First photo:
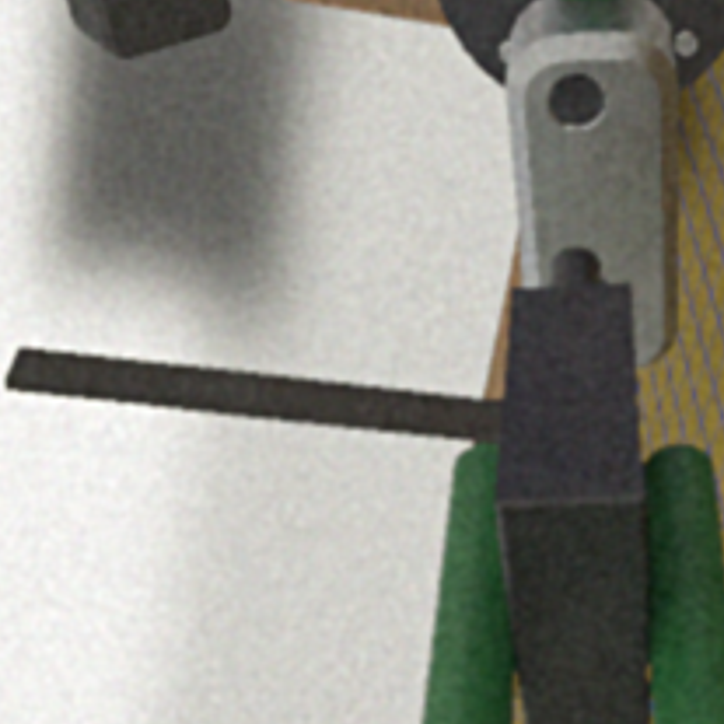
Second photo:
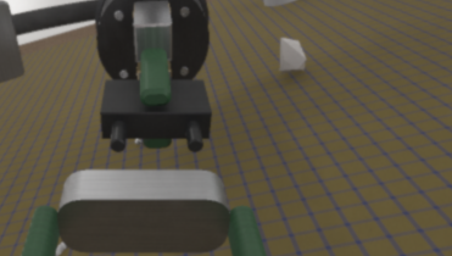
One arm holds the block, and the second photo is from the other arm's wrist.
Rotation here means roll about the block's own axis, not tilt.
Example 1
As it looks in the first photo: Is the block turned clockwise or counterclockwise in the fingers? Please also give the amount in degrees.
Counterclockwise, 3°
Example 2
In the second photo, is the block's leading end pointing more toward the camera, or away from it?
Toward
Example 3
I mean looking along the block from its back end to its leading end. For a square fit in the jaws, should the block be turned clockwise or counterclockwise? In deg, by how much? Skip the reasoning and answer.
Clockwise, 3°
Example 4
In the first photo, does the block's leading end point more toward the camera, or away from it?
Away
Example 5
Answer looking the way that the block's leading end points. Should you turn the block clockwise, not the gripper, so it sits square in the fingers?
Yes
